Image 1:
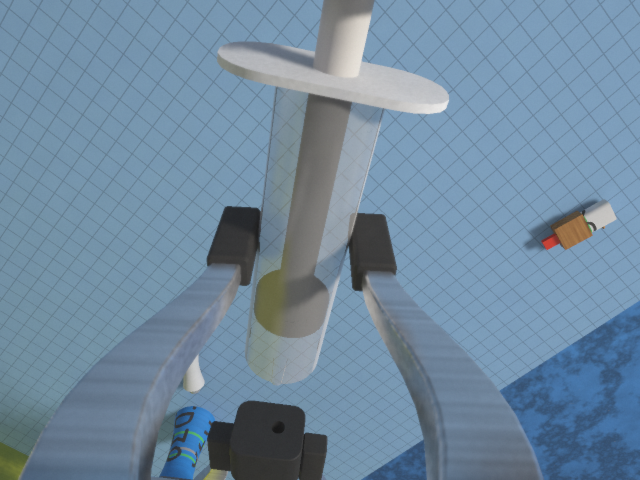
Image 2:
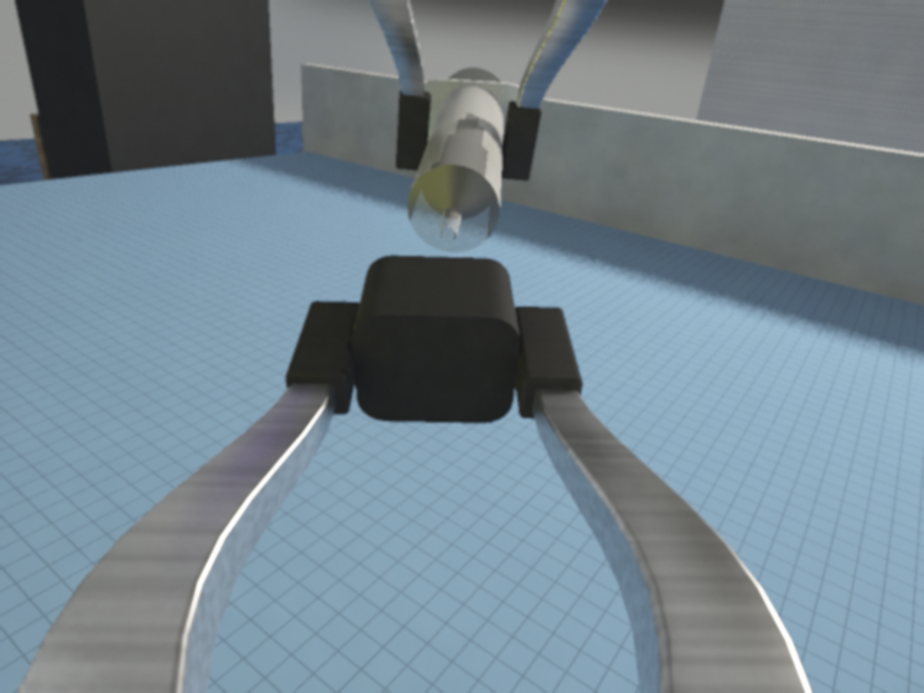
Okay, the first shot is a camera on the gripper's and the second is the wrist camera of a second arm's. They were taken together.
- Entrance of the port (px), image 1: x=278, y=427
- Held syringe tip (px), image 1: x=276, y=381
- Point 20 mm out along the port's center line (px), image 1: x=280, y=389
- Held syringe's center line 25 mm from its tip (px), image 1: x=288, y=319
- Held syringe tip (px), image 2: x=448, y=235
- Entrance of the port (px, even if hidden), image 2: x=455, y=312
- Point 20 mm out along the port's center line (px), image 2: x=455, y=255
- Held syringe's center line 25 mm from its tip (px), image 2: x=457, y=188
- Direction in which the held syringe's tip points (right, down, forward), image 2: [-0.07, 0.57, -0.82]
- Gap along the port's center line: 25.7 mm
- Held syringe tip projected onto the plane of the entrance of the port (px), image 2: x=447, y=304
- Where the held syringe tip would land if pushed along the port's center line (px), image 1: x=273, y=430
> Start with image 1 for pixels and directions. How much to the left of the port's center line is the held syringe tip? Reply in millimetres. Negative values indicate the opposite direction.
1.4
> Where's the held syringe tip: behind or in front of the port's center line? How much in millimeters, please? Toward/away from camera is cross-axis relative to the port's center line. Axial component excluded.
1.3 mm in front
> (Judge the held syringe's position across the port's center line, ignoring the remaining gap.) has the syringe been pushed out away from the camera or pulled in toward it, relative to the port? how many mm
pulled in toward the camera, 1.3 mm
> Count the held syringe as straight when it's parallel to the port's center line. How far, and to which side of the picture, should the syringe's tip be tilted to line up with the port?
5° to the right
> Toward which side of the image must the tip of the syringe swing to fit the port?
Right
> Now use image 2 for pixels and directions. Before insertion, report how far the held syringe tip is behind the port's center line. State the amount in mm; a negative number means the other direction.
-1.5
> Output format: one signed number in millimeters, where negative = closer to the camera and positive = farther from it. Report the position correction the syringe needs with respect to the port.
1.5
